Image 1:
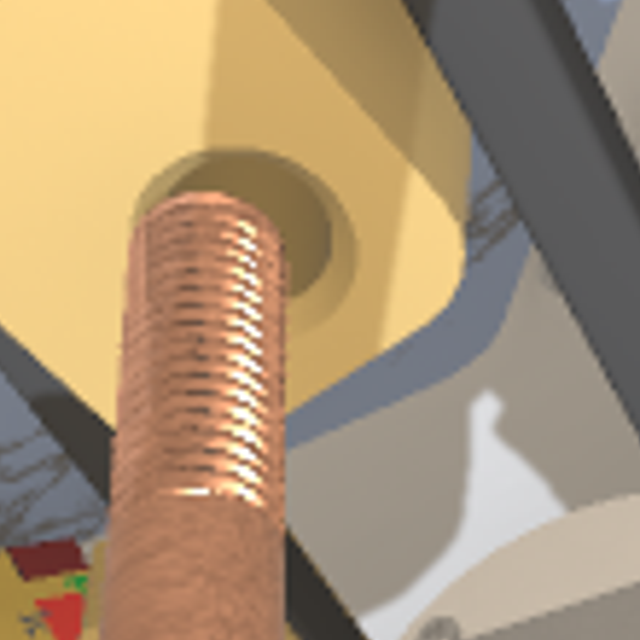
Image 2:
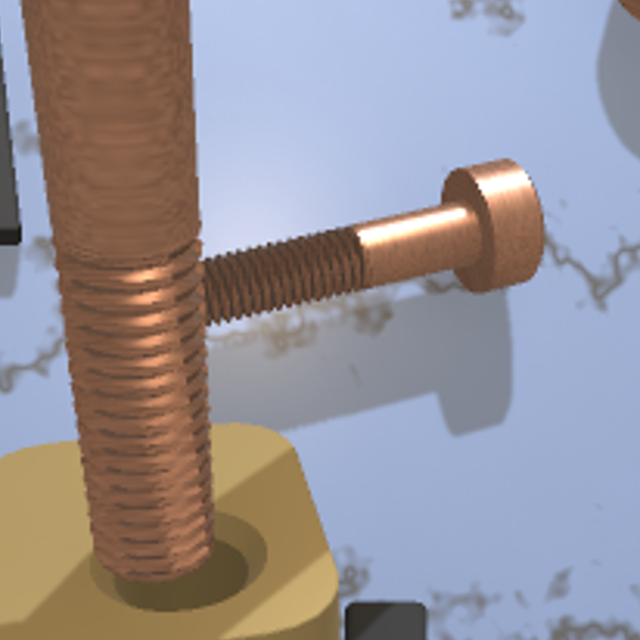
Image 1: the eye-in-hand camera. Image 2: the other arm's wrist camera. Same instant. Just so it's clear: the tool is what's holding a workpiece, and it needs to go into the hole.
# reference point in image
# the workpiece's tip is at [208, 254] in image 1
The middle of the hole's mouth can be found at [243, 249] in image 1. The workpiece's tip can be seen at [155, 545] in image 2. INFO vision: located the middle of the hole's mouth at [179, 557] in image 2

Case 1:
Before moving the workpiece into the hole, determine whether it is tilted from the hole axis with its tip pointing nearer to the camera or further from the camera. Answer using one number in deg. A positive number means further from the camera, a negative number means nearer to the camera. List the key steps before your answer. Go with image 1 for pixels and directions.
Tip at [208, 254]
30 mm back along its center line: [196, 525]
If it were straight, that would be at [157, 511]
The difference has a component of 7.0 px further from the camera
At about 11.54 px/mm, that's 7.0 / 11.54 = 0.6 mm
Its rear end leans asin(0.6 / 30) = 1° that way, so its tip points nearer to the camera
So: -1
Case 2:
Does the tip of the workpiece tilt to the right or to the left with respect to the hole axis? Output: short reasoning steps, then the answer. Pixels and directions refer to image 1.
Tip at [208, 254]
30 mm back along its center line: [196, 525]
If it were straight, that would be at [157, 511]
The difference has a component of 41.1 px to the right
At about 15.28 px/mm, that's 41.1 / 15.28 = 2.7 mm
Its rear end leans asin(2.7 / 30) = 5° that way, so its tip points to the left
So: left
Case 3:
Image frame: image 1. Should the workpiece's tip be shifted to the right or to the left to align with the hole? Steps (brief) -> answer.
Tip at [208, 254], hole at [243, 249]
Gap along the axis ≈ 0.6 mm
Pushed straight in, it lands at [209, 249]
Its miss has a component of 33.7 px to the left
Scale that way ≈ 13.52 px/mm
Offset = 33.7 / 13.52 = 2.5 mm
So: right
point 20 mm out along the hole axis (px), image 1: [214, 412]
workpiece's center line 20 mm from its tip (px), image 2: [138, 365]
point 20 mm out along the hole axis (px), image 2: [154, 369]
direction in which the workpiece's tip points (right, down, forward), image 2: [-0.05, 0.72, 0.69]
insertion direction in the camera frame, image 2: [0.01, 0.77, 0.64]
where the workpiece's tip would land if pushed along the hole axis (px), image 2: [155, 551]
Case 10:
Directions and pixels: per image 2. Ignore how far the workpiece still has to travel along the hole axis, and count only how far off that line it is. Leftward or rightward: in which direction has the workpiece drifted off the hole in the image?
Leftward
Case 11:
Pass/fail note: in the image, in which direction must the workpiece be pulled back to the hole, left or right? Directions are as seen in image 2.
Right
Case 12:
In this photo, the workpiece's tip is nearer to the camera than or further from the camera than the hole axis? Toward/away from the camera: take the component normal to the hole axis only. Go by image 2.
further
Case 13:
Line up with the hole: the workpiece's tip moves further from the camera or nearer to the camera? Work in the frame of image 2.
nearer
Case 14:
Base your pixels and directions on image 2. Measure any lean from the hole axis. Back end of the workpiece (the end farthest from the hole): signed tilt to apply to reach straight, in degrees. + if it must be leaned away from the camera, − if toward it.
5°
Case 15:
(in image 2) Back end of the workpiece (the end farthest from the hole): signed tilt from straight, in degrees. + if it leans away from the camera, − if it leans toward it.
-5°
